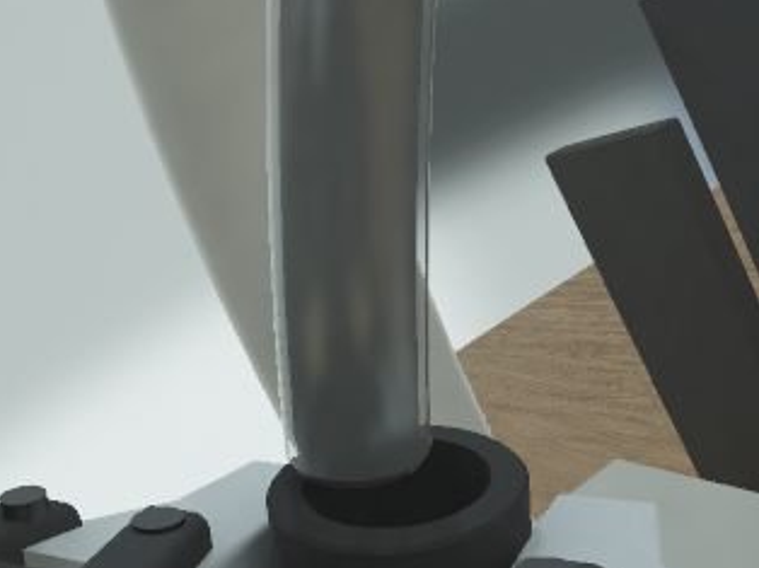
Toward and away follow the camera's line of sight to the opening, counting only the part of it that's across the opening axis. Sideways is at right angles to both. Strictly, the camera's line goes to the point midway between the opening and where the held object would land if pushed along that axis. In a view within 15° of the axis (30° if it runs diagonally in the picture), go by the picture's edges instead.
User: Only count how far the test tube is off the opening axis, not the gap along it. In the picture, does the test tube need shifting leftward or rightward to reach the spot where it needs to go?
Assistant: It needs shifting rightward.
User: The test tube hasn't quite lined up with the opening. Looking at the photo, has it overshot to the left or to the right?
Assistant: It has overshot to the left.
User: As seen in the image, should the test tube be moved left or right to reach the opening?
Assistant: Right
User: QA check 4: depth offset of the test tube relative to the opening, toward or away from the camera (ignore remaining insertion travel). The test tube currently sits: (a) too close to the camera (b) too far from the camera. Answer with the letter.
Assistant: b
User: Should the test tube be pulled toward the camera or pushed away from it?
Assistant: pulled
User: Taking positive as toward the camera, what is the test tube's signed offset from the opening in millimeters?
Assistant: -3.3 mm
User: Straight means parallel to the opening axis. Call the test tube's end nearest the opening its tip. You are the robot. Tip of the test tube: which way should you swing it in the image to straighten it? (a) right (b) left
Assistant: a
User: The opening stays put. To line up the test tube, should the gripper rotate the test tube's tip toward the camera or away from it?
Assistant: Rotate the tip 1.7° toward the camera.
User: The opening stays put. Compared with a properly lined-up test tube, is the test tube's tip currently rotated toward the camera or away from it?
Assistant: The tip is rotated 1.7° away from the camera.
